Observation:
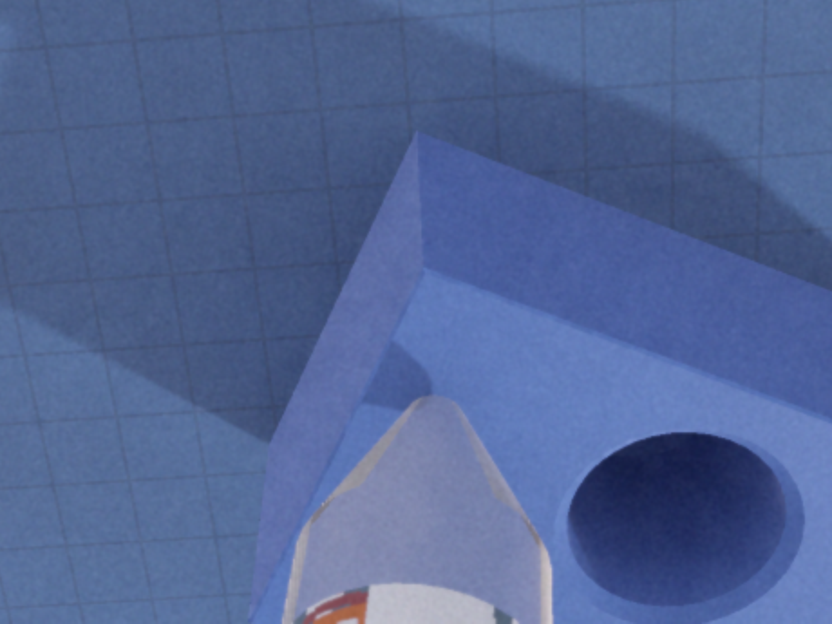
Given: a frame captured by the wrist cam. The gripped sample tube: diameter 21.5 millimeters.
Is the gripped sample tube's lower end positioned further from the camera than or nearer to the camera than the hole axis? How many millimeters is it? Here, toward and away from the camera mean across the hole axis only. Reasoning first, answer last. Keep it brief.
Tip at (435, 417), hole at (678, 531)
Gap along the axis ≈ 2.3 mm
Pushed straight in, it lands at (434, 403)
Its miss has a component of 164.2 px nearer to the camera
Scale that way ≈ 8.29 px/mm
Offset = 164.2 / 8.29 = 19.8 mm
Answer: nearer, 19.8 mm
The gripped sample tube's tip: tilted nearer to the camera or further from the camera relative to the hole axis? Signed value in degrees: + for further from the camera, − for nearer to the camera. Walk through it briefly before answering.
Tip at (435, 417)
20 mm back along its center line: (421, 578)
If it were straight, that would be at (442, 558)
The difference has a component of 18.8 px further from the camera
At about 9.59 px/mm, that's 18.8 / 9.59 = 2.0 mm
Its back end leans asin(2.0 / 20) = 6° that way, so its tip points nearer to the camera
Answer: -6
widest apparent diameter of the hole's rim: 222 px
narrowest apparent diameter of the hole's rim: 173 px
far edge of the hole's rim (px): (690, 614)
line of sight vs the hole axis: 40 degrees
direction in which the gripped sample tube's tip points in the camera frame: [0.10, -0.54, 0.84]
